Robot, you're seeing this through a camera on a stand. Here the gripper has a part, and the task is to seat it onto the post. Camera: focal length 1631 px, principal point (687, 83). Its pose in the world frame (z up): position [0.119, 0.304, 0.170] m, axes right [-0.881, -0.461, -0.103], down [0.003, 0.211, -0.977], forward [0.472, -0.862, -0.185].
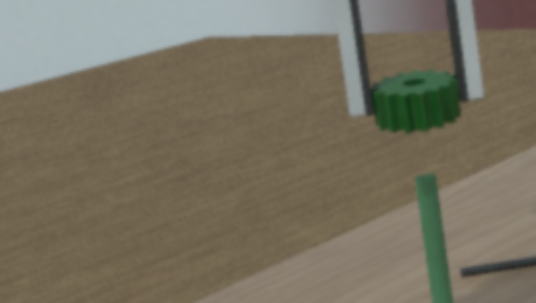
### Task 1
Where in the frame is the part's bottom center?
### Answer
(418, 119)

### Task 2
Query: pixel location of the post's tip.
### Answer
(425, 176)

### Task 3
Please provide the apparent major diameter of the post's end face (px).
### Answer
22

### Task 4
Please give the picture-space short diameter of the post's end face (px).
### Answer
5

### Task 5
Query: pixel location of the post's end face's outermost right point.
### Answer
(436, 174)

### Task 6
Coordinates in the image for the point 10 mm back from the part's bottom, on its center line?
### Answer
(414, 85)

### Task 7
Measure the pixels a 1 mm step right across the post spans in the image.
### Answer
3.6

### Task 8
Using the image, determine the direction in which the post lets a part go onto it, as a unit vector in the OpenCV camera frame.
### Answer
[0.10, 0.98, 0.18]

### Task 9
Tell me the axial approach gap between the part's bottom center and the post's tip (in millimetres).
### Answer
17.2

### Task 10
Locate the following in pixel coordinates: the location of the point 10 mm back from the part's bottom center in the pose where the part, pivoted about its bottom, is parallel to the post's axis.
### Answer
(414, 84)

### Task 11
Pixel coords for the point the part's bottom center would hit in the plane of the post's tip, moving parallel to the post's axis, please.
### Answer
(427, 178)

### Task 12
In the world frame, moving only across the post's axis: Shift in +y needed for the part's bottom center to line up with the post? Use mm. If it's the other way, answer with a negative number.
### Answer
-2.1

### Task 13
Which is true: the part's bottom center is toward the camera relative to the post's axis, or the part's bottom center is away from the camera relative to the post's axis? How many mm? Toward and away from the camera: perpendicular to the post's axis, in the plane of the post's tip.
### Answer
Can't tell exactly from this view: probably between 12.0 mm toward and 0.0 mm. A closer look or another angle would help.

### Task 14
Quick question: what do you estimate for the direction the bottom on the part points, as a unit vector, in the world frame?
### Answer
[0.08, -0.09, -0.99]

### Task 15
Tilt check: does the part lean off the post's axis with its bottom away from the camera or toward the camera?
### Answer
away

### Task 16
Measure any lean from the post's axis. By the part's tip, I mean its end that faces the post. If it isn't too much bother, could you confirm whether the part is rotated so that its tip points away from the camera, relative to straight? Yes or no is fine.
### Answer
Yes

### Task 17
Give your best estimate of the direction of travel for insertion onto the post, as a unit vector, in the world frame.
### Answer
[0.00, 0.00, -1.00]

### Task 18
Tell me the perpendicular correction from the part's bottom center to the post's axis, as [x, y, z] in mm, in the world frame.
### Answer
[2.1, -2.1, 0.0]
